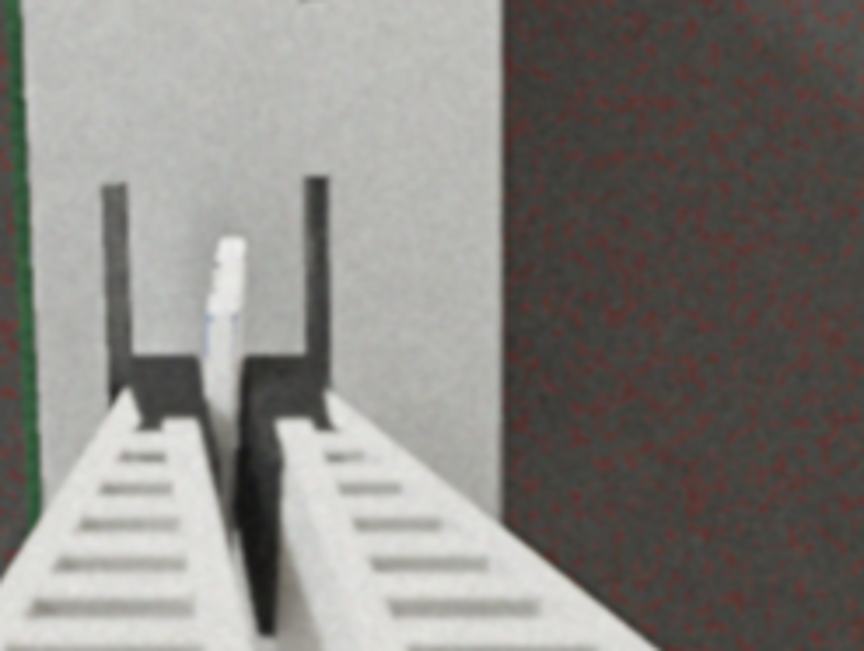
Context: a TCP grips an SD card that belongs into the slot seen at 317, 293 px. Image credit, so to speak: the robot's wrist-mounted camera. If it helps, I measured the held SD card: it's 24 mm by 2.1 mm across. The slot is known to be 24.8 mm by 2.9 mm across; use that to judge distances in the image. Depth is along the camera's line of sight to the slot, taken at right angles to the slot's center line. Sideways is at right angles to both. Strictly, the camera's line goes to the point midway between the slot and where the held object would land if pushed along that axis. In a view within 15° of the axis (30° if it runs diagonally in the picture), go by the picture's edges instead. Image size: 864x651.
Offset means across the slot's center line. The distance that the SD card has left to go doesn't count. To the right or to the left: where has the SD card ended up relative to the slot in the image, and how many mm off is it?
To the left, 10.9 mm
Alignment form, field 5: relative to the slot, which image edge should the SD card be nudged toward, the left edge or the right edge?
Right edge
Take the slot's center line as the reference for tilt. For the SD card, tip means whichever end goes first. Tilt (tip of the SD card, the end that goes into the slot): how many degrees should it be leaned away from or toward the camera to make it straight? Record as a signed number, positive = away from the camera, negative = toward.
-4.4°
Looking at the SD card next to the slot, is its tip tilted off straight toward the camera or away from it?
Its tip is tilted off away from the camera.
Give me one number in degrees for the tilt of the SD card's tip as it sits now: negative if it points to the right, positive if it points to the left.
-6.3°
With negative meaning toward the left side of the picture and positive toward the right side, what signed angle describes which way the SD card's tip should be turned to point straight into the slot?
-6.3°
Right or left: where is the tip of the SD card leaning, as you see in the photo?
right
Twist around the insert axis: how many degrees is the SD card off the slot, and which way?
2.4°, clockwise
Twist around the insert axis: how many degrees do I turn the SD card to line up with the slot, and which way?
2.4°, counterclockwise
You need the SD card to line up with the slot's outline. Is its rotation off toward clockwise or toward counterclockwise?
It's off toward clockwise.
